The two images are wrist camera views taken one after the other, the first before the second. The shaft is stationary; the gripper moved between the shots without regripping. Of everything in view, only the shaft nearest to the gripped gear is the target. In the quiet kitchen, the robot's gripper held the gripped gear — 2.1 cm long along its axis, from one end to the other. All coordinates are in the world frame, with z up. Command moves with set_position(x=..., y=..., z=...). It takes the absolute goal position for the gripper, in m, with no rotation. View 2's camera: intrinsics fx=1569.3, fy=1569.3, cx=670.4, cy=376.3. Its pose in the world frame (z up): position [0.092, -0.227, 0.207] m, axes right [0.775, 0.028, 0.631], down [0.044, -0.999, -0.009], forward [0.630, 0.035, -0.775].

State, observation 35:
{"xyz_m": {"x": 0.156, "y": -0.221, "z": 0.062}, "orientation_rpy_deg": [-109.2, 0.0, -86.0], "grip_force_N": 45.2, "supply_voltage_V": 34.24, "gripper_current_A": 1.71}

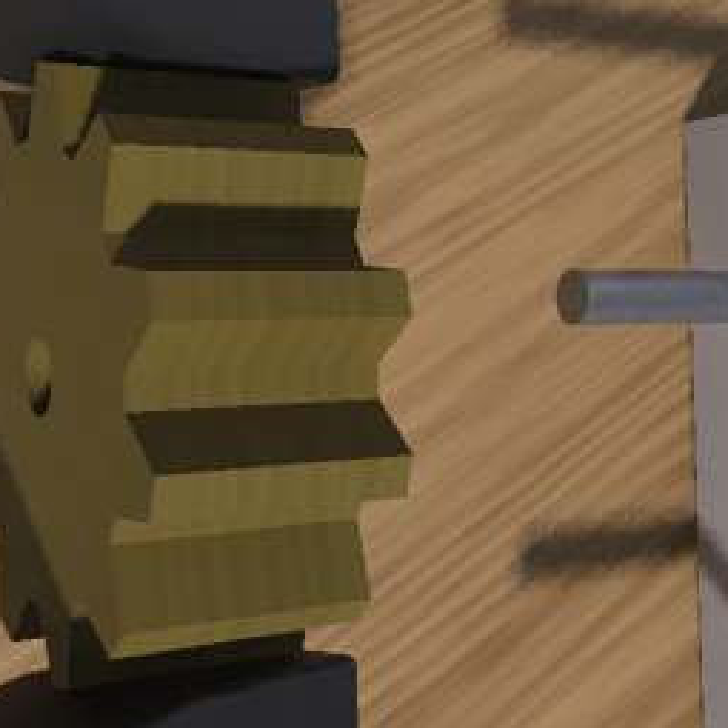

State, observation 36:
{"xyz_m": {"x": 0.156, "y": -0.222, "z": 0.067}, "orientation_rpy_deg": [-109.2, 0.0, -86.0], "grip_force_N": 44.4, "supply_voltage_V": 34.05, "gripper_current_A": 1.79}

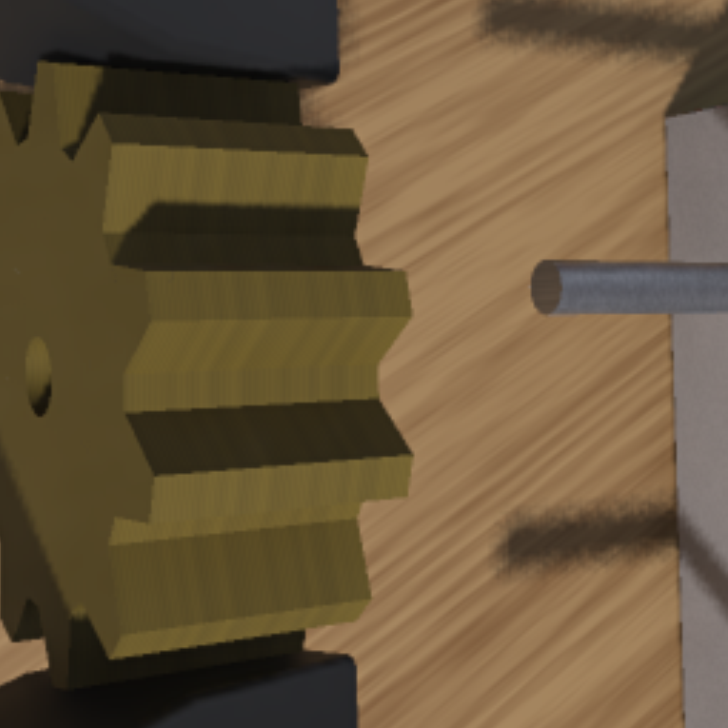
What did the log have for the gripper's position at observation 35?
{"x": 0.156, "y": -0.221, "z": 0.062}

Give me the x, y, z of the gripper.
{"x": 0.156, "y": -0.222, "z": 0.067}

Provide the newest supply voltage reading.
34.05 V
